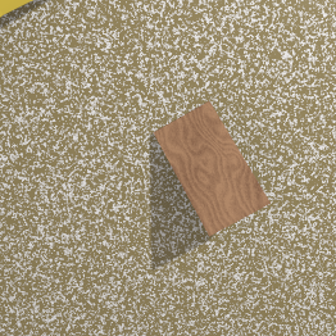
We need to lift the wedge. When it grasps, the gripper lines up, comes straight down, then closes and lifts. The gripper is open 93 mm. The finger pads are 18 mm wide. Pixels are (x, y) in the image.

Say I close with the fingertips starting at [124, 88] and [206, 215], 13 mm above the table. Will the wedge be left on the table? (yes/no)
yes
